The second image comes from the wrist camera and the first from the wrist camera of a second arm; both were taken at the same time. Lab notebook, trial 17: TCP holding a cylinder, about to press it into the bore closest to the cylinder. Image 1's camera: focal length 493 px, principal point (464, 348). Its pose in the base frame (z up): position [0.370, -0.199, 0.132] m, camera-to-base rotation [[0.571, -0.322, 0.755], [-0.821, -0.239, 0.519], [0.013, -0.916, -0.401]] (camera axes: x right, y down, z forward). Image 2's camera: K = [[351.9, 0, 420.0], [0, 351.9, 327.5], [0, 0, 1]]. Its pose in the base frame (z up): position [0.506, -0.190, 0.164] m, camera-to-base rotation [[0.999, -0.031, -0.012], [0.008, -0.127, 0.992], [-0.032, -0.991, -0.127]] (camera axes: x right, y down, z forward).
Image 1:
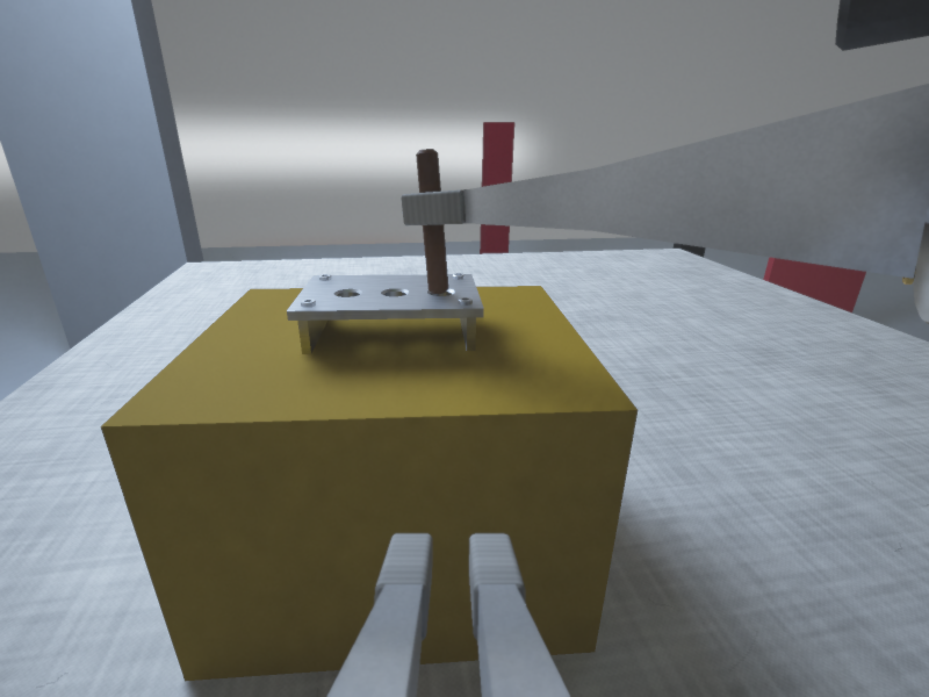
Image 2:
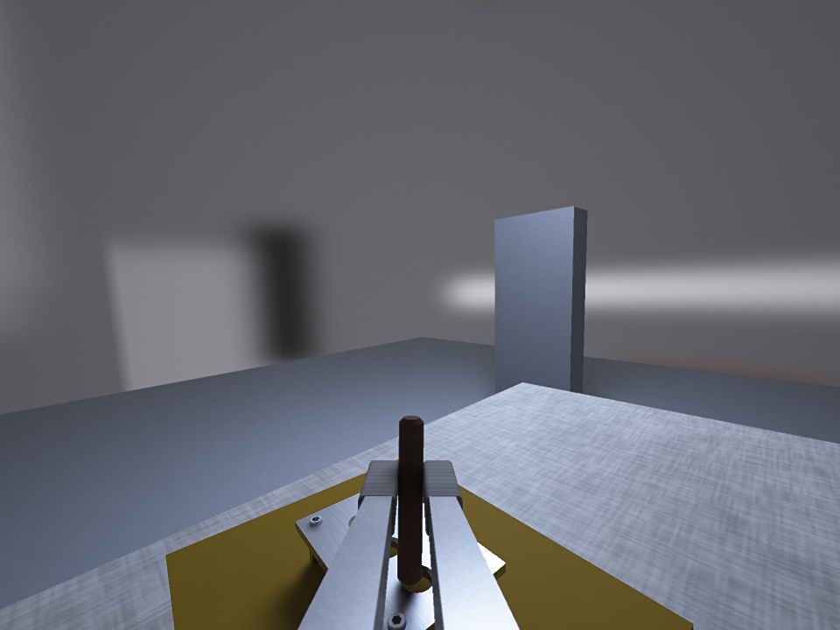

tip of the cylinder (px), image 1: (438, 292)
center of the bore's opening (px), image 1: (441, 291)
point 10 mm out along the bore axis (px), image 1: (440, 263)
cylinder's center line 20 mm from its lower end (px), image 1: (433, 233)
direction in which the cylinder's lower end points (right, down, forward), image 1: [0.07, 0.95, 0.30]
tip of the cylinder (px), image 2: (409, 579)
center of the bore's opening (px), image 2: (417, 578)
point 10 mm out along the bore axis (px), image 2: (416, 546)
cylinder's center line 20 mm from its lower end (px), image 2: (410, 508)
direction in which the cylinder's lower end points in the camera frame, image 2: [-0.01, 1.00, 0.00]
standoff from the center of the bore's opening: 0.5 mm
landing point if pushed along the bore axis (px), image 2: (409, 580)
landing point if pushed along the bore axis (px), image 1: (438, 294)

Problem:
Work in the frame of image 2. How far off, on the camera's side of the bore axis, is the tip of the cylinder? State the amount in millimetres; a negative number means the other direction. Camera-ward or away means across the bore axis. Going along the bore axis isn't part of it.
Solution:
0.7

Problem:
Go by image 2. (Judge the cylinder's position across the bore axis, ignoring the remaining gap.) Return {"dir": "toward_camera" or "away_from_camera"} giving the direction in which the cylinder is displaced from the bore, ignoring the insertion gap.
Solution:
{"dir": "toward_camera"}

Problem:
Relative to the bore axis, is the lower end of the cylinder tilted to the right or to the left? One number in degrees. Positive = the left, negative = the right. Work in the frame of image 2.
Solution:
3

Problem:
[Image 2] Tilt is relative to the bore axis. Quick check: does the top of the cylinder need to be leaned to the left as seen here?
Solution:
Yes.

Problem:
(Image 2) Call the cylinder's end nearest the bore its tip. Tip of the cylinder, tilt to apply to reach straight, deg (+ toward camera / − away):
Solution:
-7°

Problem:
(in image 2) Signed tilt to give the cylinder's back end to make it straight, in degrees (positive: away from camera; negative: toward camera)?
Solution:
-7°

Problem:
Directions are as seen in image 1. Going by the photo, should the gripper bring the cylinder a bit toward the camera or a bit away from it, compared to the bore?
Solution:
A bit away from the camera, 2.4 mm.

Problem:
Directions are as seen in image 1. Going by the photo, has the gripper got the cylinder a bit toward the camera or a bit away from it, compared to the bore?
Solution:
A bit toward the camera, 2.4 mm.

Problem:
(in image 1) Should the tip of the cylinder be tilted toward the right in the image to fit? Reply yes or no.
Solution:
no

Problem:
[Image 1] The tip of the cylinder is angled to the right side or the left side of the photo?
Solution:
It is angled to the right side.

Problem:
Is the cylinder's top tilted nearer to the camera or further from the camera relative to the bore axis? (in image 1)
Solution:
further
